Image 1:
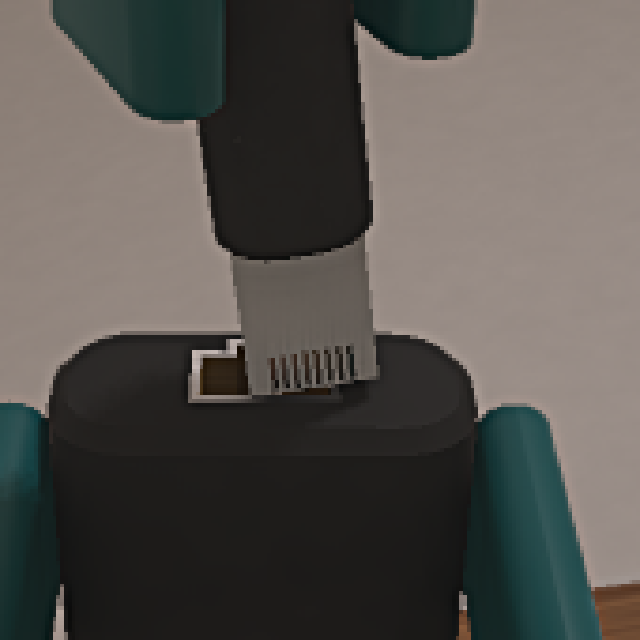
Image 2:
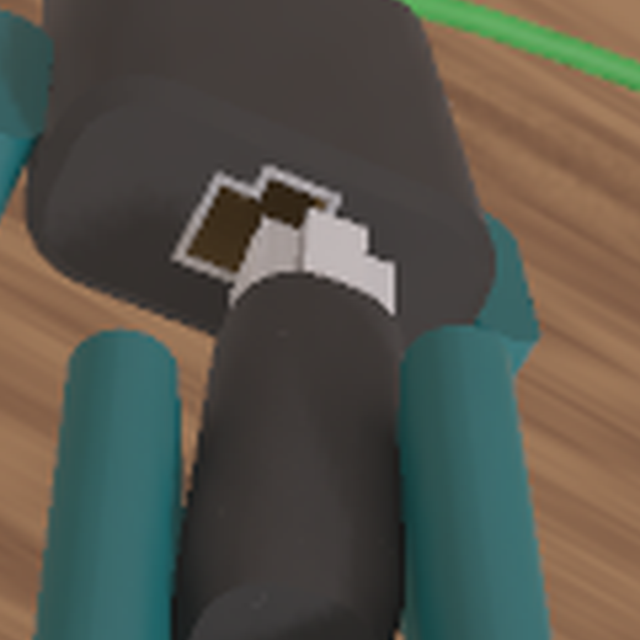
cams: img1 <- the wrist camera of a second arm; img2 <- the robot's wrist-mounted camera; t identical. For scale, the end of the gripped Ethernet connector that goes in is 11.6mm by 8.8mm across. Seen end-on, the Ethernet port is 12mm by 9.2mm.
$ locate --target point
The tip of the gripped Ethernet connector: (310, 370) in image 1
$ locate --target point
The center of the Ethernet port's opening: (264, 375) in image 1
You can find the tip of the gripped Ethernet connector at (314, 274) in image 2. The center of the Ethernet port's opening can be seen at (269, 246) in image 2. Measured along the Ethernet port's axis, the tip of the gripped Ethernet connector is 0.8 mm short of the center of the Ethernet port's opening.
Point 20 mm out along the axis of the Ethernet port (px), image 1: (265, 177)
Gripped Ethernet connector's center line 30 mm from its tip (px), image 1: (272, 60)
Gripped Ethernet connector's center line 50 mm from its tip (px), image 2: (285, 610)
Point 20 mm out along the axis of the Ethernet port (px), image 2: (284, 369)
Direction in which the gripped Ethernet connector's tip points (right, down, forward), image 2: [0.03, -0.40, 0.92]
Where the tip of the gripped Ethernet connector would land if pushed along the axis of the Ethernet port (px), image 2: (313, 269)
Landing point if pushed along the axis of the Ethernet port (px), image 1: (310, 378)

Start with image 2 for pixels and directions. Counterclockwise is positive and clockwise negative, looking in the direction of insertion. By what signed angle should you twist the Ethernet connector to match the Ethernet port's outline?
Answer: -5°

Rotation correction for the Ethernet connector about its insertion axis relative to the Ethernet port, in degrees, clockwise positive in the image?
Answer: +5

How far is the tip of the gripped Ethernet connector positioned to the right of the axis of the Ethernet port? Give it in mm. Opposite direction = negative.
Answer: 3.3

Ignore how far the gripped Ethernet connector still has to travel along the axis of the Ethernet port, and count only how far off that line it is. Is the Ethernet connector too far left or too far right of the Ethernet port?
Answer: right

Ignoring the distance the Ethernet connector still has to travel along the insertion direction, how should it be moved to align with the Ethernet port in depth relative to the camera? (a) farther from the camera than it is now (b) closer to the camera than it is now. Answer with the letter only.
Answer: b

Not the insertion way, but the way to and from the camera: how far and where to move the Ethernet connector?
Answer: 2.7 mm closer to the camera

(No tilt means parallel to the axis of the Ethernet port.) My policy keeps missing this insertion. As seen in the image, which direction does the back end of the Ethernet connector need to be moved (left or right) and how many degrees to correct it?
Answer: Right, 6 degrees

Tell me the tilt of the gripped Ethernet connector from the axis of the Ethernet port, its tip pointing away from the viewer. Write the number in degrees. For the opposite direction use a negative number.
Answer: 4

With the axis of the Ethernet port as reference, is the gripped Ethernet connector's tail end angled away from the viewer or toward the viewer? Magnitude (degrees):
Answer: Toward, 4 deg

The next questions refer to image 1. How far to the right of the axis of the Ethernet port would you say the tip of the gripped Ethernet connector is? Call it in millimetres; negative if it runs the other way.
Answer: 4.2
